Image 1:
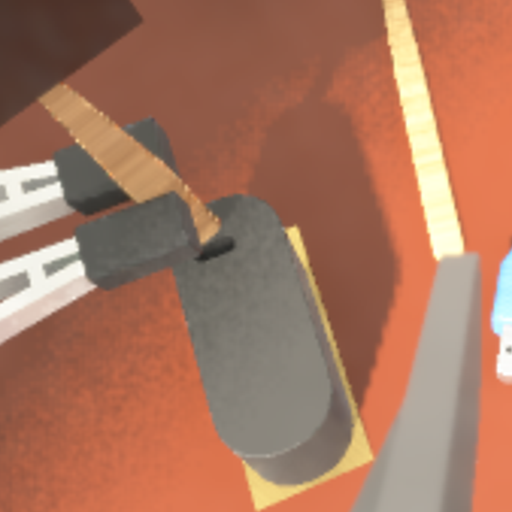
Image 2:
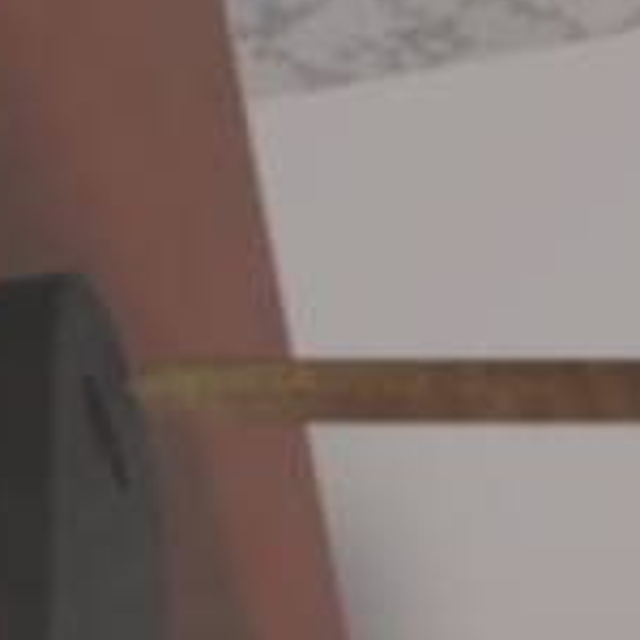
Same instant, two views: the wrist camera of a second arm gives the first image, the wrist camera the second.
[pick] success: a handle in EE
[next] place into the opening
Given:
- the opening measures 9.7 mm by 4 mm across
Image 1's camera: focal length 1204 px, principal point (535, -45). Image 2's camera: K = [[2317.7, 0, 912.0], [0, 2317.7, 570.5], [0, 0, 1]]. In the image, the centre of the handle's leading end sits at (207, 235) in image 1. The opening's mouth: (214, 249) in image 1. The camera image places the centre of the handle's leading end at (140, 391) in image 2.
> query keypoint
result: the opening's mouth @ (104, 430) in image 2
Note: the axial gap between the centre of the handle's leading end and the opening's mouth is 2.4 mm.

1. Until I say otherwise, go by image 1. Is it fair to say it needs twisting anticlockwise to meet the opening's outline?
No
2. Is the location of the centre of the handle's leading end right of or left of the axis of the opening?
left
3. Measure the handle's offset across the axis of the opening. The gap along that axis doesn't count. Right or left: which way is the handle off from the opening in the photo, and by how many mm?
Left, 1.3 mm
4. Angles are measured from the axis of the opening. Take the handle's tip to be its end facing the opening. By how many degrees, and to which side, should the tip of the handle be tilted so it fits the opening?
4° to the right
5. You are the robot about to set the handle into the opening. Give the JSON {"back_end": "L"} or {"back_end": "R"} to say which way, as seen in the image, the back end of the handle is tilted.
{"back_end": "R"}
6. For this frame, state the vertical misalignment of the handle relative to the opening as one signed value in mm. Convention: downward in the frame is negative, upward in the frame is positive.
+2.3 mm
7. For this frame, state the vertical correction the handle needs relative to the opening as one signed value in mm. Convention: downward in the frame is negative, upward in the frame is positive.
-2.3 mm
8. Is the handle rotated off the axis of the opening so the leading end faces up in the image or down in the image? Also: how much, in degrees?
up, 10 deg
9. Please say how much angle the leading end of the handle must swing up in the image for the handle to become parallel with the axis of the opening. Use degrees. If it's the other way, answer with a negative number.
-10
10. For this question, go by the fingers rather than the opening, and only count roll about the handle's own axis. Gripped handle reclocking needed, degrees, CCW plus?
-20°
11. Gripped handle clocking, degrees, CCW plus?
+20°
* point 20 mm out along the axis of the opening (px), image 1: (193, 218)
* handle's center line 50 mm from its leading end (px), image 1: (161, 193)
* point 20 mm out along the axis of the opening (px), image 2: (410, 384)
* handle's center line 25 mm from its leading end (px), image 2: (516, 391)
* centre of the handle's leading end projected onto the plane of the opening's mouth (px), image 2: (103, 397)
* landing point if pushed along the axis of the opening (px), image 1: (210, 239)
